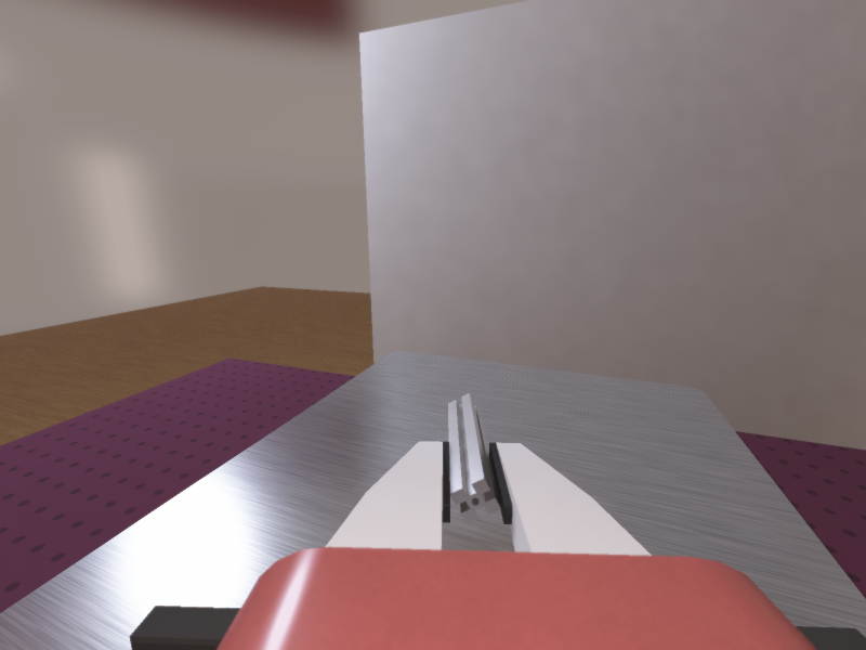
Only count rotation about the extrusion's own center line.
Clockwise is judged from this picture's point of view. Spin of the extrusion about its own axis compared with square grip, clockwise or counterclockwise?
counterclockwise
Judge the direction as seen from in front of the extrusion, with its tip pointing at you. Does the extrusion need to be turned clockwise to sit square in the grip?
no
